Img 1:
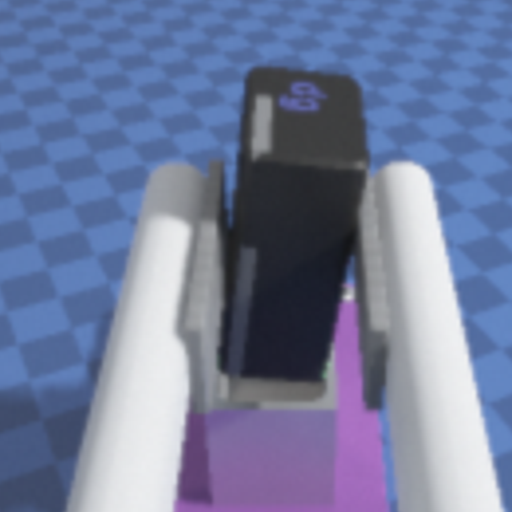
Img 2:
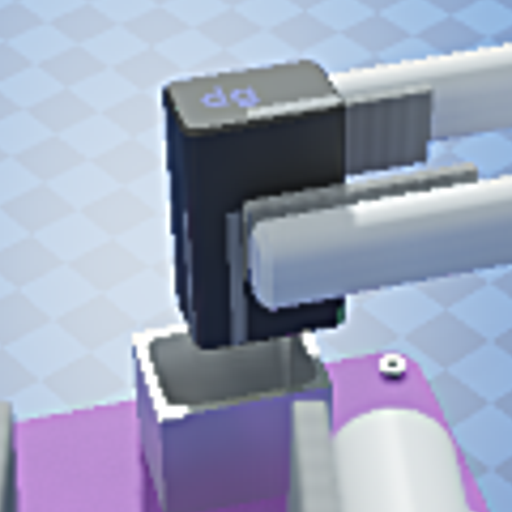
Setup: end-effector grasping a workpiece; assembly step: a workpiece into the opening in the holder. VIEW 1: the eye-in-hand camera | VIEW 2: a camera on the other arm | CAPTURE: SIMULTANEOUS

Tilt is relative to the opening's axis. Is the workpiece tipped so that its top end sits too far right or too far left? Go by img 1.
right
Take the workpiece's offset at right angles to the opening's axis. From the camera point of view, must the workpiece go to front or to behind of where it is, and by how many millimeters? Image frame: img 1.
To behind, 5.2 mm
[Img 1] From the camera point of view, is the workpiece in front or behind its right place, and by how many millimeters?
In front, 5.2 mm
